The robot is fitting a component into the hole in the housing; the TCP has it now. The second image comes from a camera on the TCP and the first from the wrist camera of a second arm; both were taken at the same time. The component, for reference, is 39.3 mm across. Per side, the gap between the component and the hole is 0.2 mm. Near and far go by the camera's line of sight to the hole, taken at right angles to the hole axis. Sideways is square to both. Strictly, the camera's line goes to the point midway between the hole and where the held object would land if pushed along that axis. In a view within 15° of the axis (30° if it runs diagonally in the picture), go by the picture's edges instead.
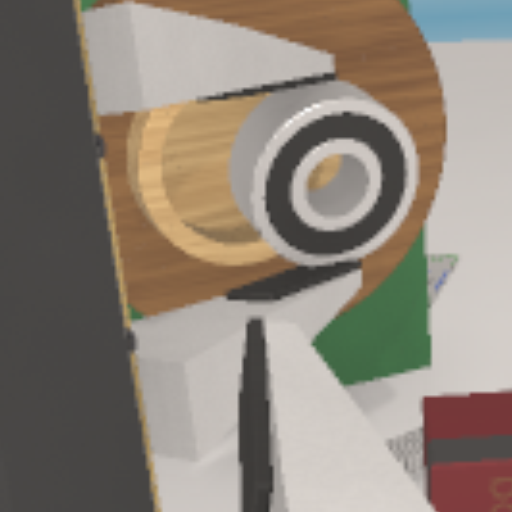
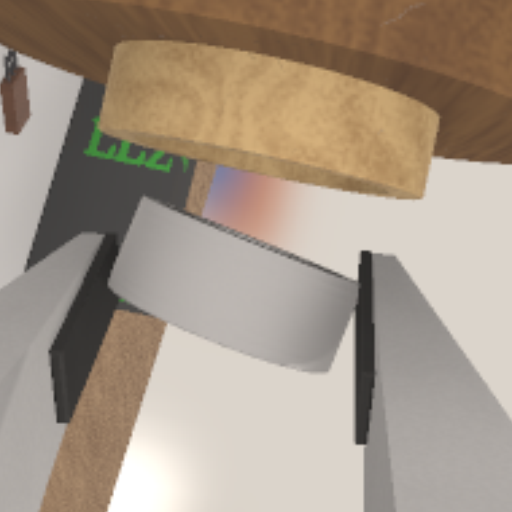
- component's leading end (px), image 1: (311, 160)
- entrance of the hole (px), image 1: (243, 161)
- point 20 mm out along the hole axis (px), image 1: (272, 178)
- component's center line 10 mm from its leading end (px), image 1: (328, 176)
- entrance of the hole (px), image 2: (262, 166)
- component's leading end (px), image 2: (254, 240)
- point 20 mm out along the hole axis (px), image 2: (234, 294)
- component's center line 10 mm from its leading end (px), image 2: (231, 296)
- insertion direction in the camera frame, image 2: [0.21, -0.98, 0.02]
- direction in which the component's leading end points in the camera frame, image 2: [0.38, -0.93, 0.03]
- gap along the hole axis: 11.6 mm
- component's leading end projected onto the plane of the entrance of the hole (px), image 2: (268, 172)
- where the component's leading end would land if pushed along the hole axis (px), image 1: (293, 151)

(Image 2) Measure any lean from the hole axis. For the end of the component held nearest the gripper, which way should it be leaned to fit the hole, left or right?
right

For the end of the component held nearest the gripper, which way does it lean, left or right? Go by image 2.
left

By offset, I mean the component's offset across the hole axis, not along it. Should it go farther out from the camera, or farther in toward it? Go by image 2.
Farther in toward the camera, 12.4 mm.

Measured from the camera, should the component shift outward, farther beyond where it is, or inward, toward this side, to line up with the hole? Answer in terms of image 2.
Inward

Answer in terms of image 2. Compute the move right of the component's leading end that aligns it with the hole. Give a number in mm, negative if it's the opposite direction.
-1.3

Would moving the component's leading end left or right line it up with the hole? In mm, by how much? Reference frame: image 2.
1.3 mm left
